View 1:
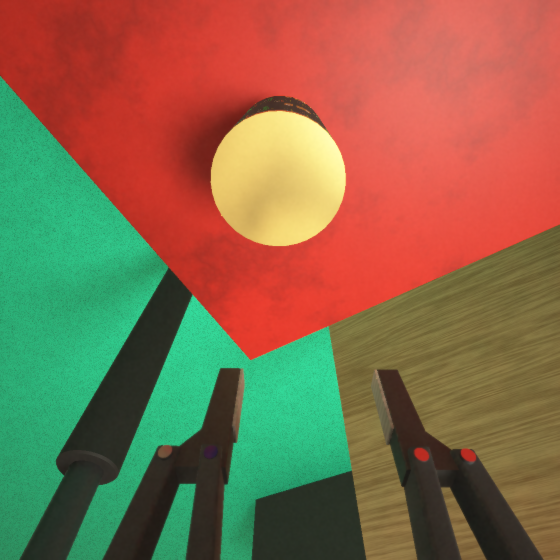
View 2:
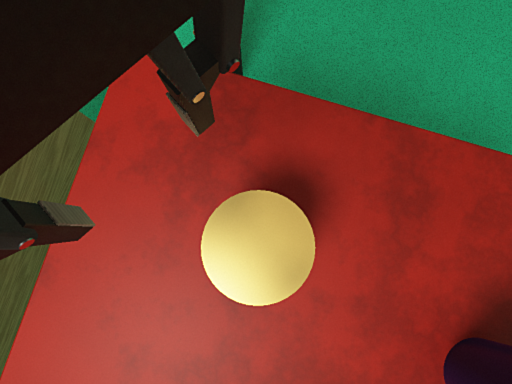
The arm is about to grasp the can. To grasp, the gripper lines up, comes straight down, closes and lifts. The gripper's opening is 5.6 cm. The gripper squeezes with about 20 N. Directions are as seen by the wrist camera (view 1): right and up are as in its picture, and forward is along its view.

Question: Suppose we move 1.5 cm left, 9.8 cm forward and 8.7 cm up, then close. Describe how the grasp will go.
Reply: It slips out as the fingers close.

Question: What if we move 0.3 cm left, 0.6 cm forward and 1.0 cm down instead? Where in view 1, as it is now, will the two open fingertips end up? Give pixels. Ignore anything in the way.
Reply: [238, 394] and [361, 395]

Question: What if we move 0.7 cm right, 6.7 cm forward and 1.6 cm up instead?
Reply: [265, 322] and [354, 323]

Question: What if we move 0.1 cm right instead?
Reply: [246, 376] and [374, 377]

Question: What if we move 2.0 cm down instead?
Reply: [244, 423] and [372, 424]
